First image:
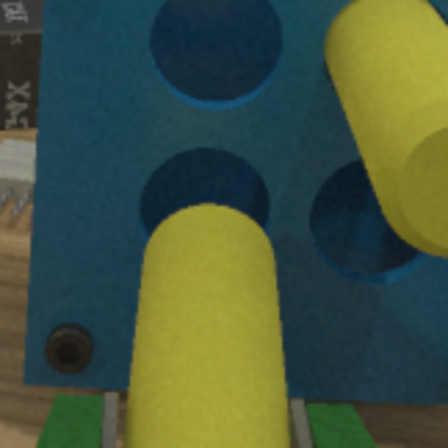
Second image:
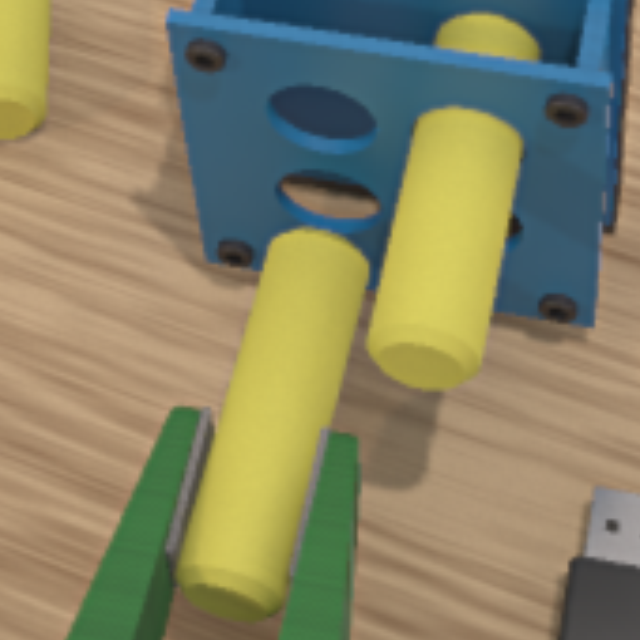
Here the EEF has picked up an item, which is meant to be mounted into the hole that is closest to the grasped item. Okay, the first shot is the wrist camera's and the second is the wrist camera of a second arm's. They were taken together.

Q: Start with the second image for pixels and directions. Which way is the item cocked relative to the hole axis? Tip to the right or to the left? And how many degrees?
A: 1.1 degrees right

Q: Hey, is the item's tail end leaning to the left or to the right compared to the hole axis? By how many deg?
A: 1.1 degrees left

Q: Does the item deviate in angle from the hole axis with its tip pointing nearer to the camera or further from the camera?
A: Nearer

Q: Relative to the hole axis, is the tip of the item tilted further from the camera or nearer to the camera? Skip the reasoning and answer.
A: Nearer

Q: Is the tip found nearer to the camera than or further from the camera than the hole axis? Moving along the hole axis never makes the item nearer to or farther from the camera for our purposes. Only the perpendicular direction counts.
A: Further

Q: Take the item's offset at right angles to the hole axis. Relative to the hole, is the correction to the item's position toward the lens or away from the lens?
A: Toward the lens

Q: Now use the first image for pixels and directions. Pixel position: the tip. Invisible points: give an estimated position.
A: (209, 257)

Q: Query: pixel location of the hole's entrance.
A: (205, 211)

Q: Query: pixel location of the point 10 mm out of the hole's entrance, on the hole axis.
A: (207, 254)

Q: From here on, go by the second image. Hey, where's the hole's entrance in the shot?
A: (328, 201)

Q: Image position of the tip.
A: (322, 249)

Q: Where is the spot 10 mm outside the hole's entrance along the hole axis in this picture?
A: (314, 259)

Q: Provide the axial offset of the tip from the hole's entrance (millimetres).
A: 6.8

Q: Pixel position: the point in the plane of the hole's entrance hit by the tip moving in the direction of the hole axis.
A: (332, 210)

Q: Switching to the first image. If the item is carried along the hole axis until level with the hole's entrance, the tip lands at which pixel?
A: (207, 229)

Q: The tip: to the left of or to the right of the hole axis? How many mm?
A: 0.2 mm right

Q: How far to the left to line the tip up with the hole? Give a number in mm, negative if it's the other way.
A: 0.2
